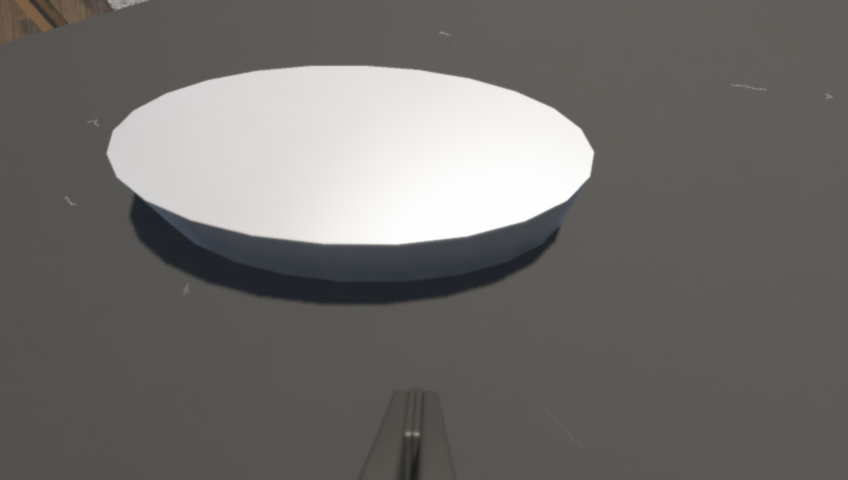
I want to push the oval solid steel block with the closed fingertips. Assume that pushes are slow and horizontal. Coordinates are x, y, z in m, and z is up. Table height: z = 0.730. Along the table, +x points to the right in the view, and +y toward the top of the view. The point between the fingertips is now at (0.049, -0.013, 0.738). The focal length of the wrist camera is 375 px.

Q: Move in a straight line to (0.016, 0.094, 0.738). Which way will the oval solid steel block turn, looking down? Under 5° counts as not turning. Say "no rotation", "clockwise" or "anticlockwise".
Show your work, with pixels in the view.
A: The push goes from (415, 407) to (345, 148).
In the view, it goes mostly up.
The center of mass is at (353, 168). Projected to the push's height, it's at (356, 179).
The push's line passes through the center of mass.
Pushing up, through the center of mass, slides it with almost no turn.
Answer: no rotation

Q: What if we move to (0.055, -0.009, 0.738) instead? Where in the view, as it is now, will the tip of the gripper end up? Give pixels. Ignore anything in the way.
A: (436, 392)
